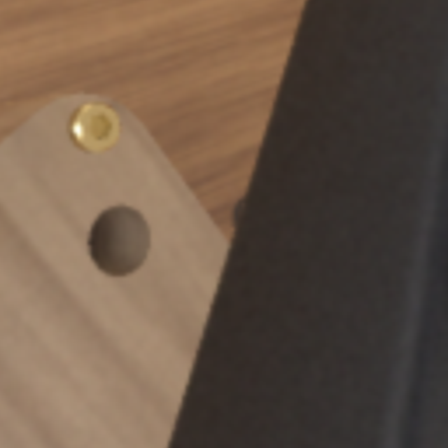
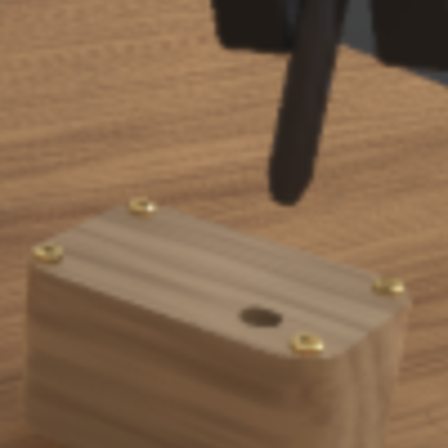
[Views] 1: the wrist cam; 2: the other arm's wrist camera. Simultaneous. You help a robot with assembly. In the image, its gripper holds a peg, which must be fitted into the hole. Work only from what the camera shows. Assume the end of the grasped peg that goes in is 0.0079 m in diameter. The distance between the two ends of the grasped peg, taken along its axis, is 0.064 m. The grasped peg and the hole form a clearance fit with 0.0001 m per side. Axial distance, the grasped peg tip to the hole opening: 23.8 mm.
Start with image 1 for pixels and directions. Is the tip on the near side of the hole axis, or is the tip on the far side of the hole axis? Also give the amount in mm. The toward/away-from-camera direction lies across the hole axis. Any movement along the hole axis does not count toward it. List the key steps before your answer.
Image 1: tip at x=251, y=218, hole at x=120, y=240
Image 2: tip at x=284, y=200, hole at x=260, y=317
Let g be the gap along the axis, d the offset away from image 1's camera, and s the offset downward in image 1
s ≈ -2.2 mm
In image 1 it looks 12.7 mm out along the axis: 0.57 g + 0.82 d + 0.01 s = 12.7
In image 2 it looks 20.8 mm out along the axis: 0.9 g - 0.16 d + 0.4 s = 20.8
Solving: g = 23.9 mm, d = -1.1 mm
=> 1.1 mm to the near side
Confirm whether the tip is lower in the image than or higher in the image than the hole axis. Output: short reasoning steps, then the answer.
Tip at x=251, y=218, hole at x=120, y=240
Gap along the axis ≈ 23.8 mm
Pushed straight in, it lands at x=113, y=221
Its miss has a component of 19.1 px toward the top of the picture
Scale that way ≈ 8.78 px/mm
Offset = 19.1 / 8.78 = 2.2 mm
=> higher
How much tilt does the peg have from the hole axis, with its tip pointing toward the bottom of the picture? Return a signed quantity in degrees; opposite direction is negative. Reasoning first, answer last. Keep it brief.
Tip at x=251, y=218
10 mm back along its center line: x=314, y=211
If it were straight, that would be at x=317, y=216
The difference has a component of 5.4 px toward the top of the picture
At about 10.04 px/mm, that's 5.4 / 10.04 = 0.5 mm
Its tail end leans asin(0.5 / 10) = 3° that way, so its tip points toward the bottom of the picture
=> 3
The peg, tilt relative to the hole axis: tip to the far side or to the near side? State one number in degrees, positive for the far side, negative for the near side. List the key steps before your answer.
If it were straight, the peg would be seen about 40° from end-on
It's seen about 37° from end-on
Its tail end leans 40 - 37 = 3° to the near side, so its tip points to the far side
=> 3
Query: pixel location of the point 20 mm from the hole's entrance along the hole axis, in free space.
x=234, y=239
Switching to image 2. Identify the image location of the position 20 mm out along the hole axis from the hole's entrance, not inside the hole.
x=272, y=215
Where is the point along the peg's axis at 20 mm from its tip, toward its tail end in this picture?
x=305, y=92
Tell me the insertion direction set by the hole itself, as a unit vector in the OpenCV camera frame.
[-0.05, 0.91, 0.41]
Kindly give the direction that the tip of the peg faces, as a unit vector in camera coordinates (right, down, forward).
[-0.10, 0.89, 0.45]
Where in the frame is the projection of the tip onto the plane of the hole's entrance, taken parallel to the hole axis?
x=269, y=322
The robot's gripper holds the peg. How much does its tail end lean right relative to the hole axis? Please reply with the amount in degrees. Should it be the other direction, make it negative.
3
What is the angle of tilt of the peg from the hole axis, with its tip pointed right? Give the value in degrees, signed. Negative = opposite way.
-3
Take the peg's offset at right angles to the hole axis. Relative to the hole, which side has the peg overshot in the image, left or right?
Right
